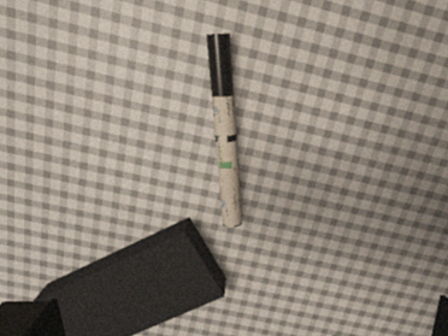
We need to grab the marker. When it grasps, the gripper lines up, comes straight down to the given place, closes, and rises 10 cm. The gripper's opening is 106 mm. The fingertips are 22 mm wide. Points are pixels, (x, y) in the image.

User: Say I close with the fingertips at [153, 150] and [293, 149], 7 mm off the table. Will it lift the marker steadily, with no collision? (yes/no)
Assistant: yes
